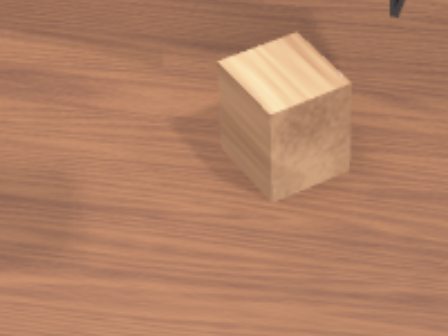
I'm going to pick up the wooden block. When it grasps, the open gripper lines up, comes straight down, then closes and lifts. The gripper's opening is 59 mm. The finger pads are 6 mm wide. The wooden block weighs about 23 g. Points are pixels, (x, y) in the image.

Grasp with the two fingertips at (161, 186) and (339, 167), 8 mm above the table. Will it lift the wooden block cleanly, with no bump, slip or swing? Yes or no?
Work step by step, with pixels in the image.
Way in: a finger hits the wooden block at (337, 88).
Answer: No
